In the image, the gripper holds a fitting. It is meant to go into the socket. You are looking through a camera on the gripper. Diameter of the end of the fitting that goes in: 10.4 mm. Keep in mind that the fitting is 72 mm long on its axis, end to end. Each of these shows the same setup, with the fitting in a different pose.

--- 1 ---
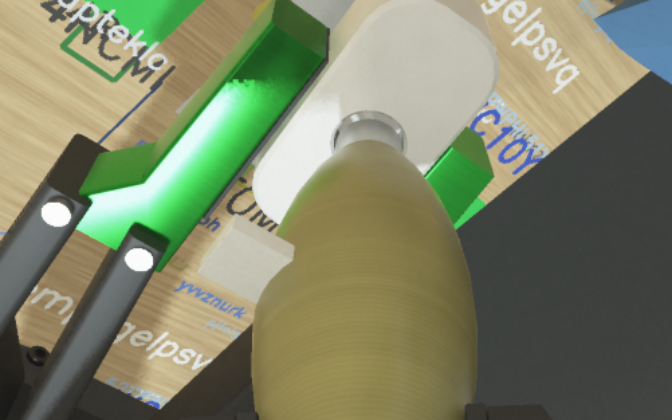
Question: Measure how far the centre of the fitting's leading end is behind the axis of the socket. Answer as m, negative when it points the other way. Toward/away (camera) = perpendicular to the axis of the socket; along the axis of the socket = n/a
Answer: 0.0000
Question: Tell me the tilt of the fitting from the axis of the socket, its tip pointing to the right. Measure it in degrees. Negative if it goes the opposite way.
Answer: 0.0
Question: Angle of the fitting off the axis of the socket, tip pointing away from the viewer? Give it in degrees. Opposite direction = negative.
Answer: 0.0
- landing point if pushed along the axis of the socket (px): x=368, y=145

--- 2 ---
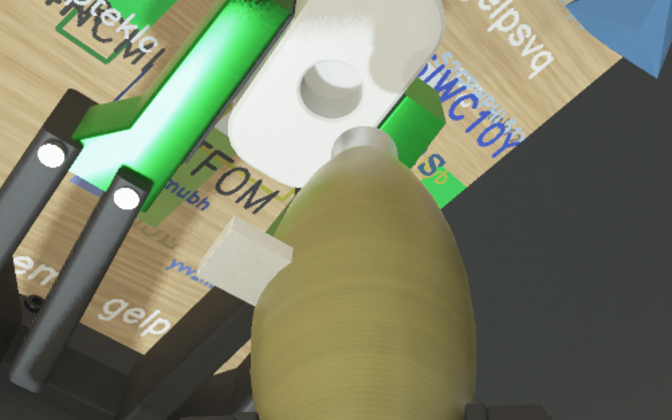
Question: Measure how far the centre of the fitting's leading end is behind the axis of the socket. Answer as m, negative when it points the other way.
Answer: 0.0009
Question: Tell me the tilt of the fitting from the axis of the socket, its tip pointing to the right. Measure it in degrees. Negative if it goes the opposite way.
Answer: -0.4
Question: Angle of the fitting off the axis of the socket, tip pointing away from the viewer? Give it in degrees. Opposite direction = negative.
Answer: 0.8
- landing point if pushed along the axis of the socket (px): x=365, y=98

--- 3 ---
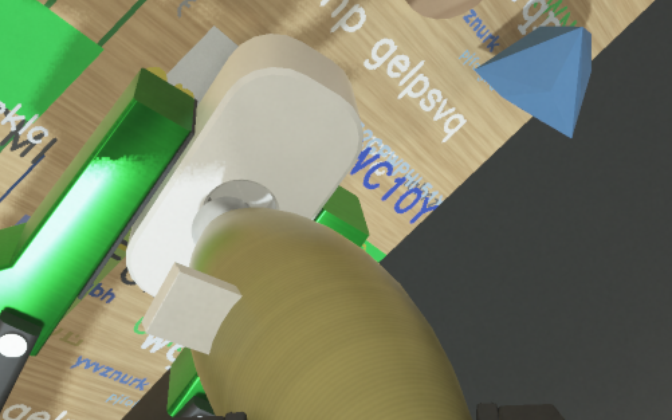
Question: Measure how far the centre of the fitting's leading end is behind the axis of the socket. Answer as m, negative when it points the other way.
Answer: 0.0016
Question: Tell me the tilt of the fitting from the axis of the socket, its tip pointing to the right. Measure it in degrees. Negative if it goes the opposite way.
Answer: -15.5
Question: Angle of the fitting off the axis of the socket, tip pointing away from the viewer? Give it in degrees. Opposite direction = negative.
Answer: 10.2
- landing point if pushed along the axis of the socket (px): x=224, y=221

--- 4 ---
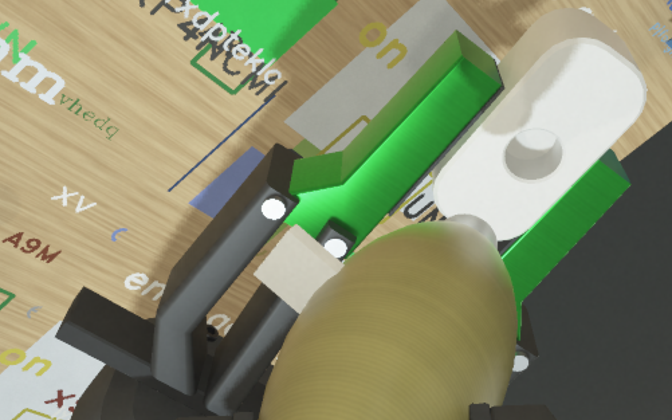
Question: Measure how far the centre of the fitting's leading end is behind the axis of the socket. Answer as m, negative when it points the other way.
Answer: -0.0033
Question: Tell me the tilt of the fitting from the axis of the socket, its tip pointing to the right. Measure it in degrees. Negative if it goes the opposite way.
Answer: 10.8
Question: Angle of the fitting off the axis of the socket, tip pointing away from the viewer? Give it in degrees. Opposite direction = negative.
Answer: 18.0
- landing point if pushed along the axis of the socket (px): x=457, y=154

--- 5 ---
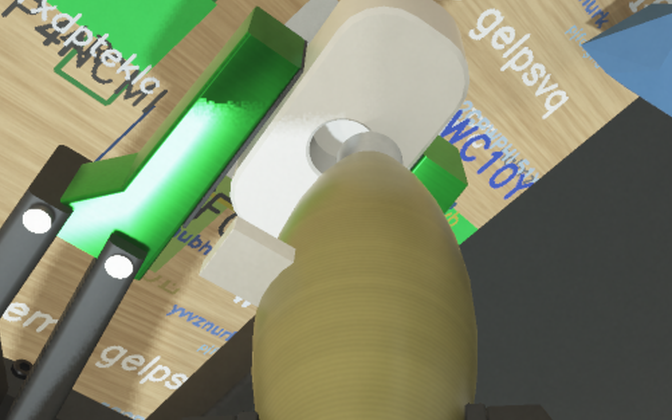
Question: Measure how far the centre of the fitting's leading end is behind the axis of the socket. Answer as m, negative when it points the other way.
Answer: -0.0004
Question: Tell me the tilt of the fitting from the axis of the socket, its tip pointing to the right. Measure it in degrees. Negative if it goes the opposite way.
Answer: 0.0
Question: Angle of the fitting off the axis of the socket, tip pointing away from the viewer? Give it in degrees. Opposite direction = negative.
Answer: 0.0
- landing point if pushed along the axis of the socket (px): x=369, y=151

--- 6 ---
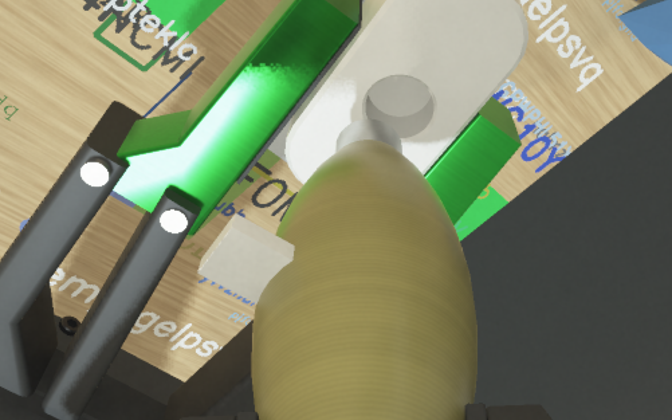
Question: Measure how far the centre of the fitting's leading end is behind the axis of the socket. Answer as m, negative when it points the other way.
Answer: 0.0035
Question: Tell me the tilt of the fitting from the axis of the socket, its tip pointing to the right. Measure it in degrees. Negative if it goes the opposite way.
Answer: -1.5
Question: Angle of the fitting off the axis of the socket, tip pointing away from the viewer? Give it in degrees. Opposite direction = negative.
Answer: -0.8
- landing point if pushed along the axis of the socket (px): x=370, y=127
